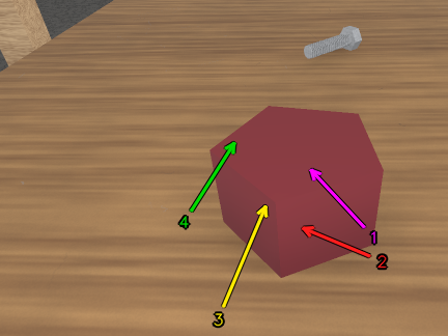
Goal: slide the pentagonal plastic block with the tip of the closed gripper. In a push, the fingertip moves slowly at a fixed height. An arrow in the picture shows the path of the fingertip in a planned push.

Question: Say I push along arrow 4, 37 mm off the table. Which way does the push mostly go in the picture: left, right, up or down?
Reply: up

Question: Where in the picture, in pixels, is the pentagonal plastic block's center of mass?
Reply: [299, 182]

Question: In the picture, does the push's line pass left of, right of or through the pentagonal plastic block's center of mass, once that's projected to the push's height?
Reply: Left of it

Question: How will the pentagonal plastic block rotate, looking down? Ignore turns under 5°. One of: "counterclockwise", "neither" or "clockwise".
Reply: clockwise
